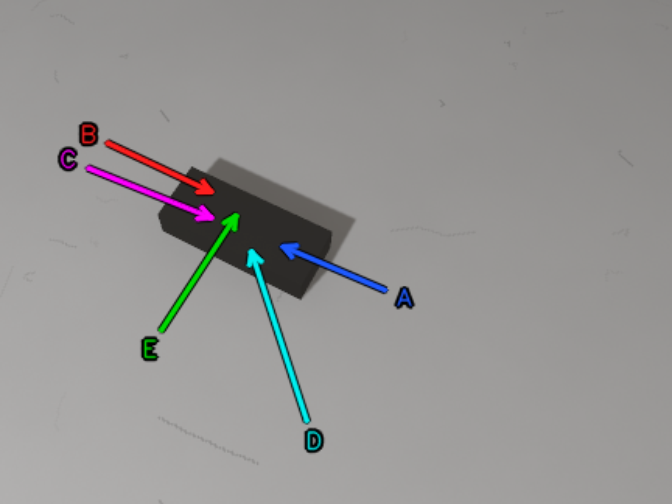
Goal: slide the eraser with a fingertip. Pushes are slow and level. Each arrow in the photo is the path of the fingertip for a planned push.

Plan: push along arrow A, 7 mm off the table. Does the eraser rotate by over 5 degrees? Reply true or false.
false
